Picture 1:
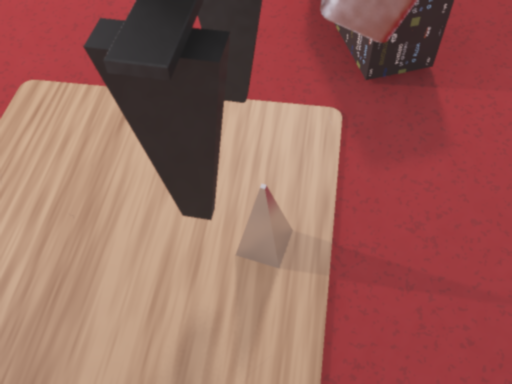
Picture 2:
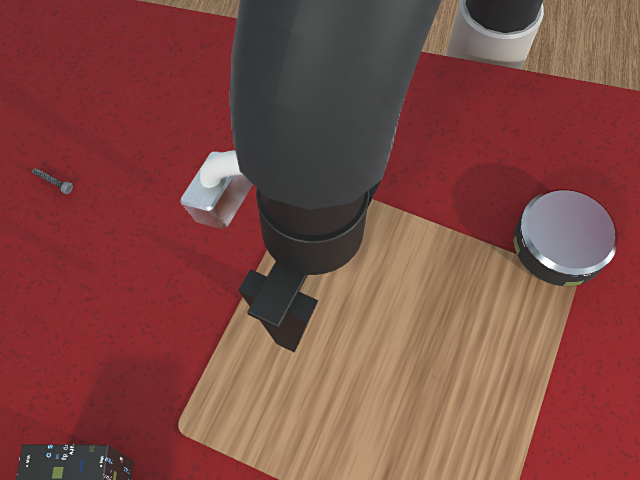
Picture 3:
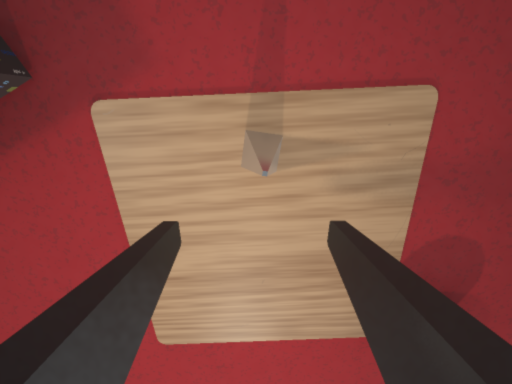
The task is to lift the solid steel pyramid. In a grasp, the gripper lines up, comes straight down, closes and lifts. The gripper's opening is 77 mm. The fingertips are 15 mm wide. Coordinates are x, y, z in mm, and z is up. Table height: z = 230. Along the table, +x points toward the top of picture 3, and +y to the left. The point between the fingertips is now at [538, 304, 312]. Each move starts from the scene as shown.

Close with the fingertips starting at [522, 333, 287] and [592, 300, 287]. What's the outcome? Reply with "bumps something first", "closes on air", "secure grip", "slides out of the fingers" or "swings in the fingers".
closes on air

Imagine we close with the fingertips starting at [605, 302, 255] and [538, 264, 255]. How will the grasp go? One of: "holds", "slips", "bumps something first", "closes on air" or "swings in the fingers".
slips

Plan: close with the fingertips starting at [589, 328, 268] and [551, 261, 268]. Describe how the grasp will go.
It's held firmly, and lifts cleanly.
